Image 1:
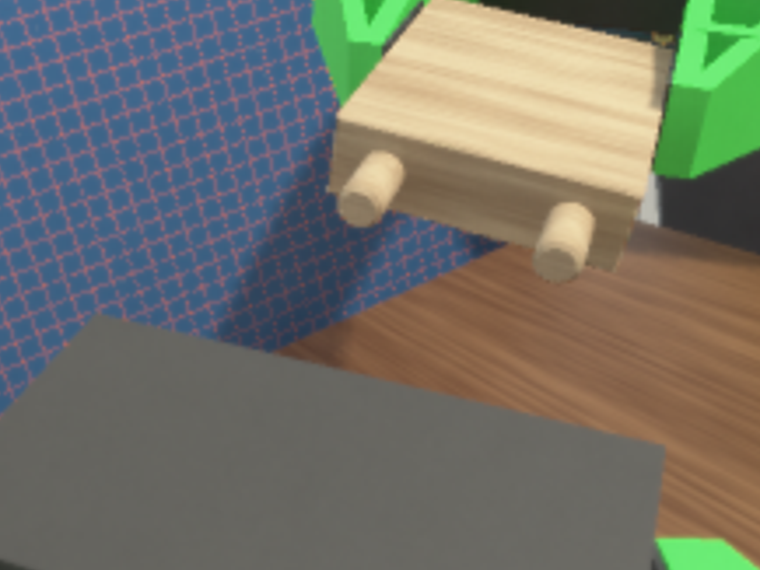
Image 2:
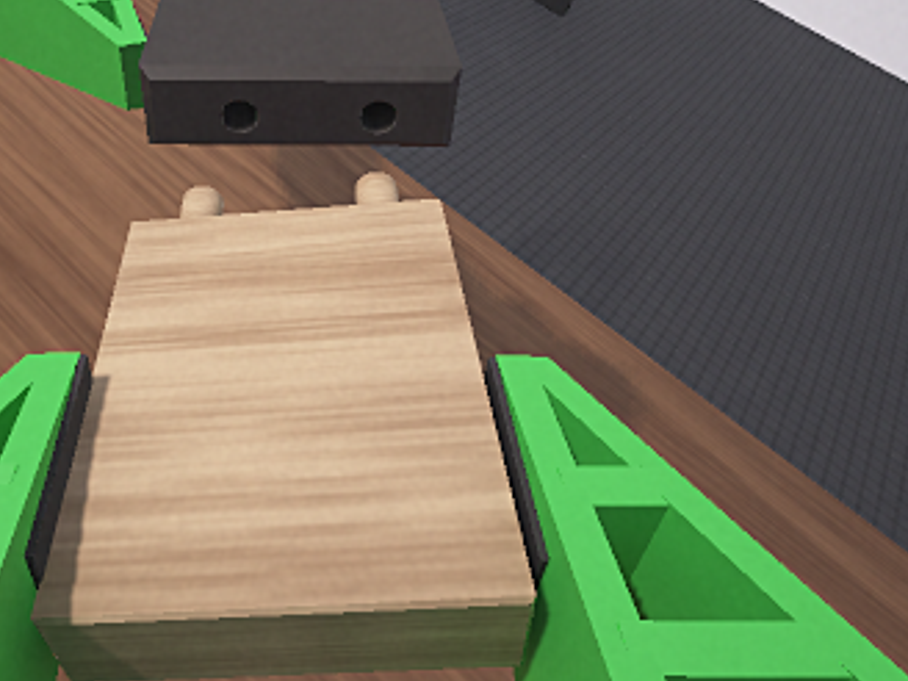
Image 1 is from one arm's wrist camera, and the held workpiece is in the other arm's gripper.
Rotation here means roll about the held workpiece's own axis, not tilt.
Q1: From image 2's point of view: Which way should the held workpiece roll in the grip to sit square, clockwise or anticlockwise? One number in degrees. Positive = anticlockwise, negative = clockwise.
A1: -6

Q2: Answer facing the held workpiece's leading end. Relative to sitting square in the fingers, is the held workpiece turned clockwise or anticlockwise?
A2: Clockwise

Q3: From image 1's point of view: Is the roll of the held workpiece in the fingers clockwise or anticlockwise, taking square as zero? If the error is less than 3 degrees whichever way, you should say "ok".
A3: Clockwise
